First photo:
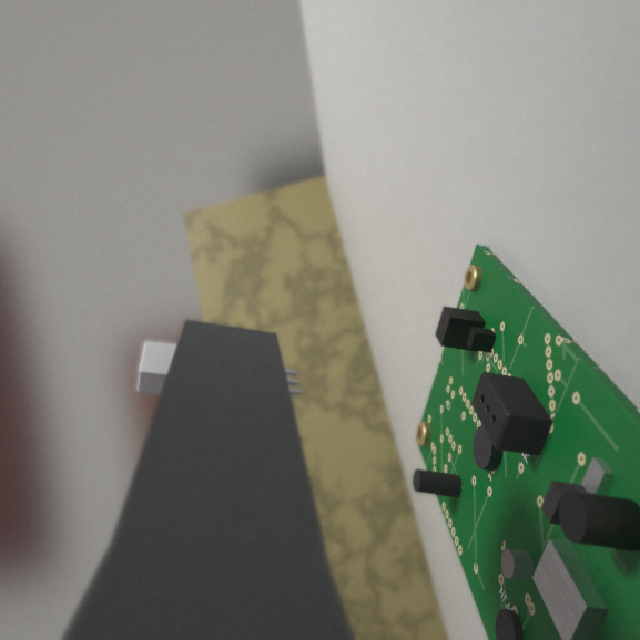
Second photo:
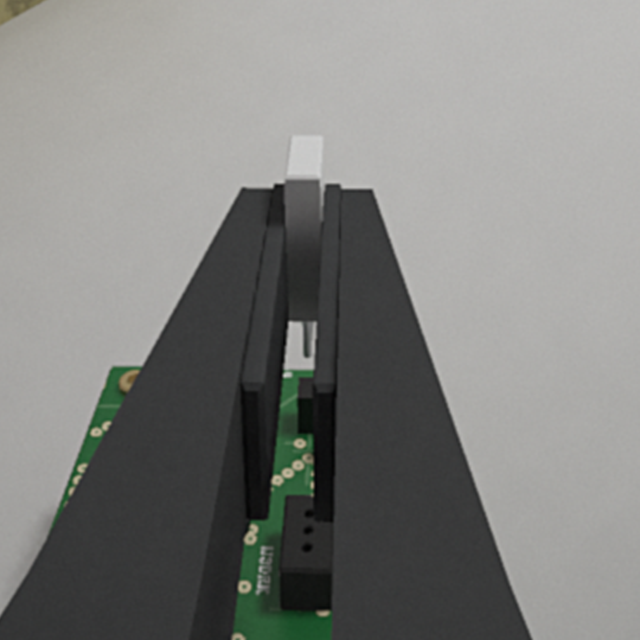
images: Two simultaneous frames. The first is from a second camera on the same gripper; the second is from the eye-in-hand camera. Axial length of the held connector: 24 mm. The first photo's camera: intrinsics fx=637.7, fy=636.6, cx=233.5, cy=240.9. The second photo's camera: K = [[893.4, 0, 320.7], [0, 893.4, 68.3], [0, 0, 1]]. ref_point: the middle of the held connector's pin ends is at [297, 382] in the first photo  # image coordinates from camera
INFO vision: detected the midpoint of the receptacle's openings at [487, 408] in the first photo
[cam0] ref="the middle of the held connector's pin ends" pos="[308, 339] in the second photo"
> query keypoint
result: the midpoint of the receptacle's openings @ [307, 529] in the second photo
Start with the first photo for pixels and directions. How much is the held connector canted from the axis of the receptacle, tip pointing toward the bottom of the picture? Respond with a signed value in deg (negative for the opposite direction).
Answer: -2
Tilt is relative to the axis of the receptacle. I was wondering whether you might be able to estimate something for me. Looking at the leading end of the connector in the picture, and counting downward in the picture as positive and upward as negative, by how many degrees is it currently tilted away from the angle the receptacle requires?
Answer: -2°
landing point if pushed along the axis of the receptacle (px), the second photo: [310, 538]
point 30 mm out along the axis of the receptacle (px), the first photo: [297, 380]
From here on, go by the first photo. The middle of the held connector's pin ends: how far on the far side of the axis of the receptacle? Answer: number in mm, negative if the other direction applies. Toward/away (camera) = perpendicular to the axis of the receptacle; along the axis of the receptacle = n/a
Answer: -1.3
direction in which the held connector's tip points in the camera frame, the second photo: [0.01, 0.91, 0.41]
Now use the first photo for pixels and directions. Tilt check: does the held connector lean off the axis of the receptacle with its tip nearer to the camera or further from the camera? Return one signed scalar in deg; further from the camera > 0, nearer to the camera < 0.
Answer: 2
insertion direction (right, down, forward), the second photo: [0.00, 0.93, 0.36]
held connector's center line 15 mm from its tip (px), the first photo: [200, 371]
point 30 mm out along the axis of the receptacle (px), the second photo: [305, 332]
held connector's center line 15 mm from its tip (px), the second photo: [306, 227]
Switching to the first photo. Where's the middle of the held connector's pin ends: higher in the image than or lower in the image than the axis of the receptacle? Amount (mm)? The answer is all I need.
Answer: 0.3 mm lower
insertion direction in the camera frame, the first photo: [0.99, 0.15, 0.03]
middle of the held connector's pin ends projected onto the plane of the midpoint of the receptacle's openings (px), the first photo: [491, 411]
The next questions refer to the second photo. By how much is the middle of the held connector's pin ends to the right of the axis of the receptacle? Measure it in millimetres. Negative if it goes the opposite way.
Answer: 0.3
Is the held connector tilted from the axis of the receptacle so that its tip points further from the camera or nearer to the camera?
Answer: further
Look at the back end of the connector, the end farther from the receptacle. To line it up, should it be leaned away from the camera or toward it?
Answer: Away
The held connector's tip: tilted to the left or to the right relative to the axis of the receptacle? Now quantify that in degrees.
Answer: 1° right
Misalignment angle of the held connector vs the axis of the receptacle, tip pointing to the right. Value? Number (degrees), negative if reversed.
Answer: 1
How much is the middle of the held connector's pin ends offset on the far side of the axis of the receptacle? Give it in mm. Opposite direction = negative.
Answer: -1.3
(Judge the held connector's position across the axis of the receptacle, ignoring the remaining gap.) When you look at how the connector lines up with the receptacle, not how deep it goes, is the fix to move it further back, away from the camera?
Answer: Yes
